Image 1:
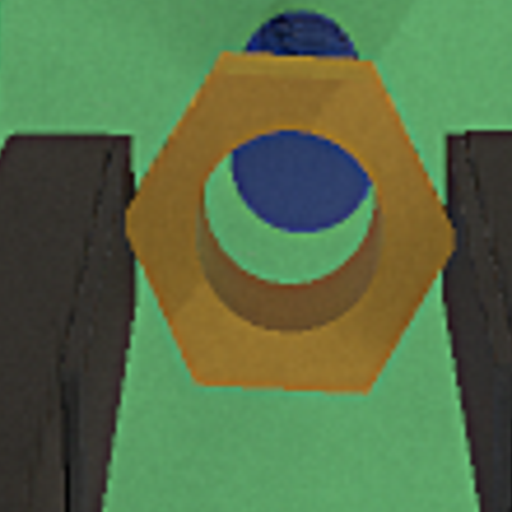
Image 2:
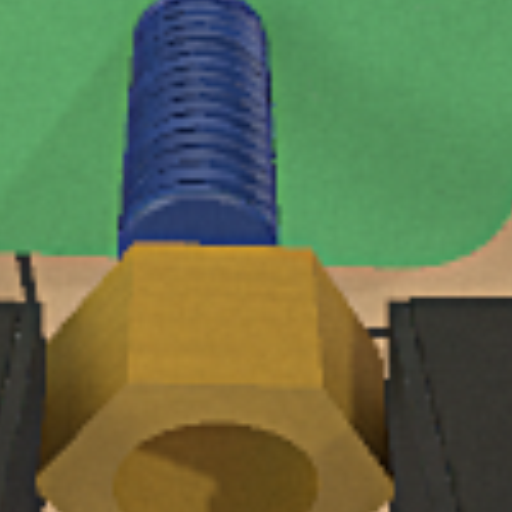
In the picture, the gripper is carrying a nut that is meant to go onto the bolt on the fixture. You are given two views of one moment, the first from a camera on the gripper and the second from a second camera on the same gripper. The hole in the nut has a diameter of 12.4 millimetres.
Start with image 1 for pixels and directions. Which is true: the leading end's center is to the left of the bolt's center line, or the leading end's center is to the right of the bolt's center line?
left

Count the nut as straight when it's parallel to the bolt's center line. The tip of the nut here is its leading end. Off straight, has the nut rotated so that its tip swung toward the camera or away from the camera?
Away from the camera
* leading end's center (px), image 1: (289, 192)
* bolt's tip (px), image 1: (303, 160)
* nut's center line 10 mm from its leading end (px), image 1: (289, 229)
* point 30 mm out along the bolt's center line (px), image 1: (310, 340)
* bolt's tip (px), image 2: (198, 259)
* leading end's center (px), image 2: (214, 343)
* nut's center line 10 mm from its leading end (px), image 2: (215, 484)
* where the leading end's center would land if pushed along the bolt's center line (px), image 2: (214, 260)
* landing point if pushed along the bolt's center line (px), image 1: (289, 157)
